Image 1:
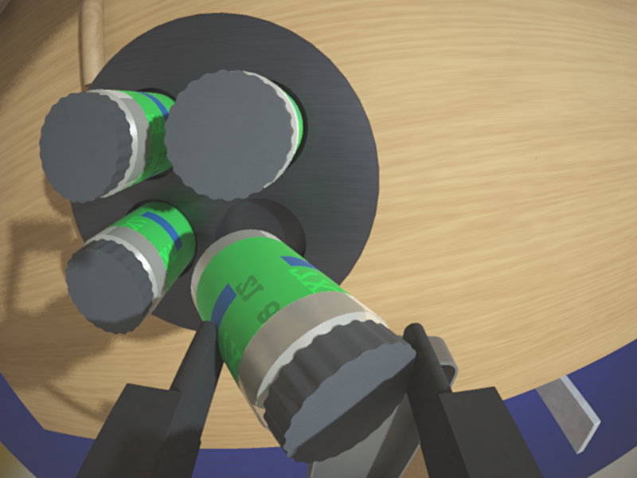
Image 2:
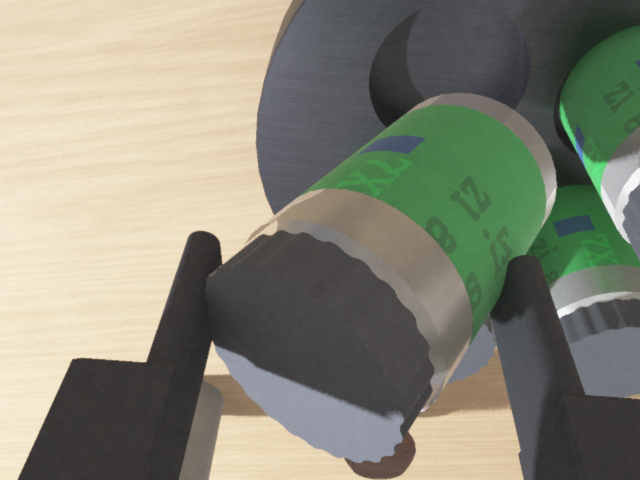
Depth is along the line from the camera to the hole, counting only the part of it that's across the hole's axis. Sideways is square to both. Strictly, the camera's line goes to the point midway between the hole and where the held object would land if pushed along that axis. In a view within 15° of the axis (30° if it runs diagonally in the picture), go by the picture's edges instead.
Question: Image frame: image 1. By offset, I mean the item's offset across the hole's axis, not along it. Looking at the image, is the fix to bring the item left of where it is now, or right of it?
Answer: The fix is to bring it right.
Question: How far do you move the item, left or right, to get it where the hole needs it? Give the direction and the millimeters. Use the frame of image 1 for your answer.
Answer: 1.2 mm right
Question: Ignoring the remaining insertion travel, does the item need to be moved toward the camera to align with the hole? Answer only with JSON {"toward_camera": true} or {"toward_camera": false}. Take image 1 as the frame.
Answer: {"toward_camera": false}
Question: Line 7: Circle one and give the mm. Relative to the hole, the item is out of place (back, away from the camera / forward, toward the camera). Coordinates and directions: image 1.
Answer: Forward, toward the camera, 2.6 mm
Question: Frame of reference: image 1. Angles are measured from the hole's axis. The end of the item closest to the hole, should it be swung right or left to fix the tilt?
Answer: It should be swung right.
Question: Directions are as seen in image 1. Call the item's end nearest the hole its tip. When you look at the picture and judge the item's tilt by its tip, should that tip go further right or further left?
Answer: The tip should go further right.
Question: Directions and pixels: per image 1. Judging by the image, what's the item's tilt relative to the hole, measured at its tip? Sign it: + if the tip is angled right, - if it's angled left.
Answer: -30.5°
